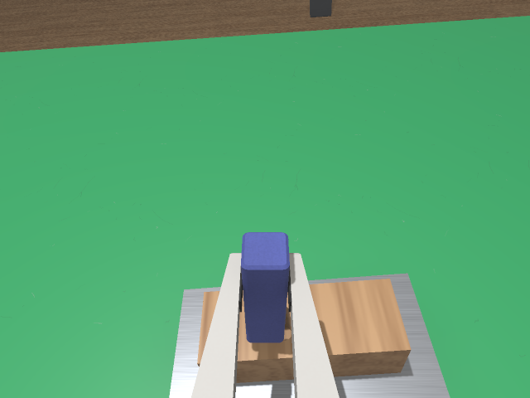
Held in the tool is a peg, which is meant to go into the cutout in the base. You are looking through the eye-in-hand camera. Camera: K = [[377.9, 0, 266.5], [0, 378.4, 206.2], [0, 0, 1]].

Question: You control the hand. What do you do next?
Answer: Tilt the peg's top 5 degrees left, pivoting on its tip. Move the peg 3.3 mm right and 3.7 mm away from the camera. Then slide it straight in.
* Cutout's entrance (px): (272, 323)
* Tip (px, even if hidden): (265, 326)
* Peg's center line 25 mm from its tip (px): (265, 295)
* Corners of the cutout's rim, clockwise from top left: (254, 308), (289, 305), (291, 339), (254, 342)
